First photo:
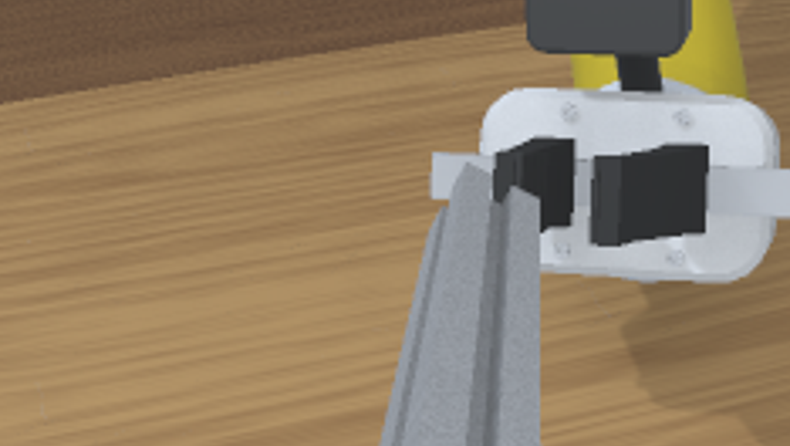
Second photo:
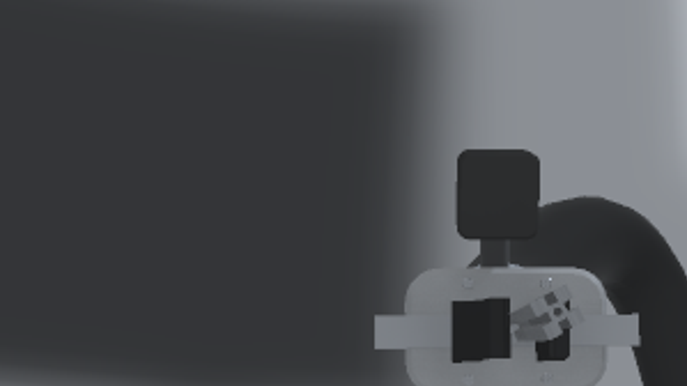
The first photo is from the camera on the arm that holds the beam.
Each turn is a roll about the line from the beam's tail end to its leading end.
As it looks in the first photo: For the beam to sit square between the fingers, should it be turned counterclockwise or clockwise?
Counterclockwise
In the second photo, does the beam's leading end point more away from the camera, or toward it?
Toward
